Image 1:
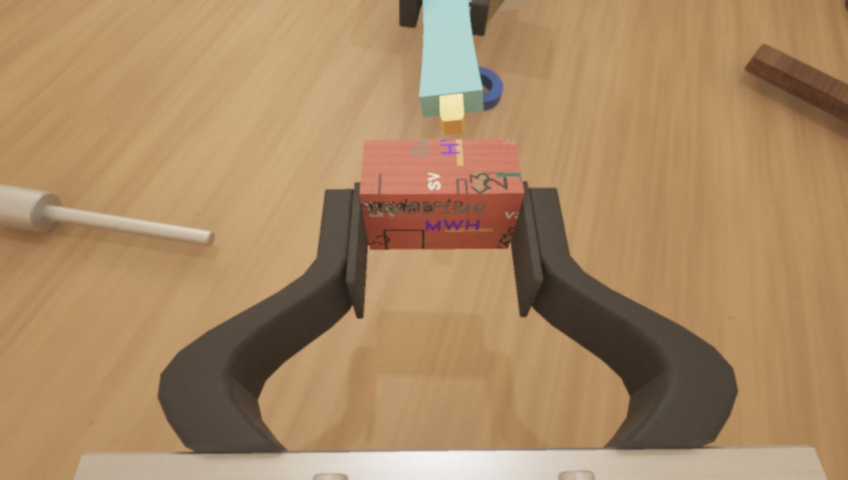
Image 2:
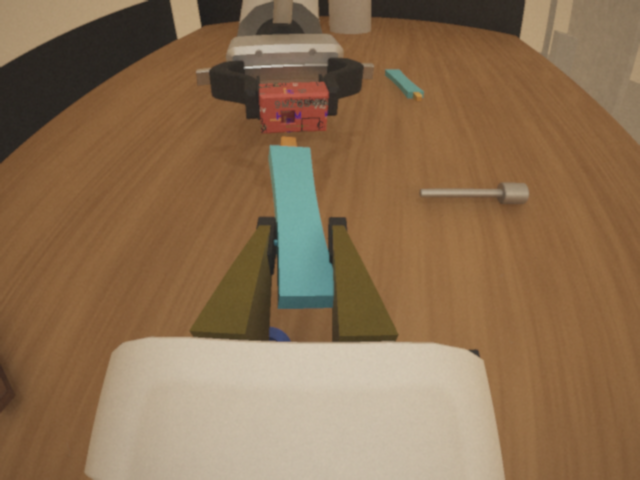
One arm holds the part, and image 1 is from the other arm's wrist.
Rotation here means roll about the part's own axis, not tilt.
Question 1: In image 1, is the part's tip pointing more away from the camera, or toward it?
toward
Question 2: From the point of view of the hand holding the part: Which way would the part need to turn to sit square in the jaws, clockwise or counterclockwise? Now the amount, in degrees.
counterclockwise, 10.3 deg
